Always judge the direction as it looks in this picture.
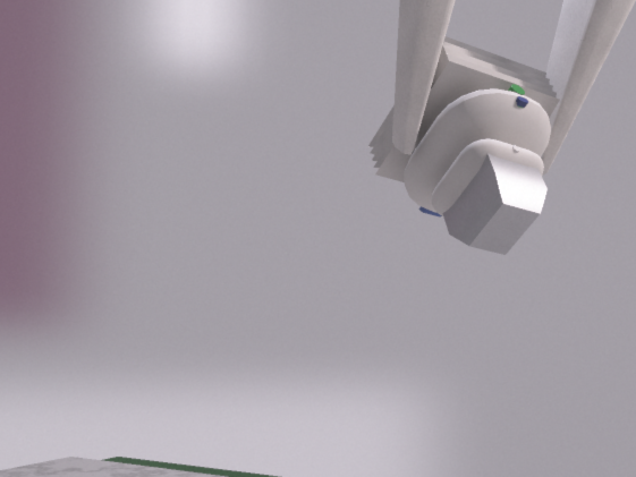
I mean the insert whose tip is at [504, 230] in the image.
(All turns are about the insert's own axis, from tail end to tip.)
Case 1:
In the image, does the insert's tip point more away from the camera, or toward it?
Toward
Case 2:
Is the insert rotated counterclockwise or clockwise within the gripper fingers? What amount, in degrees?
Clockwise, 8°
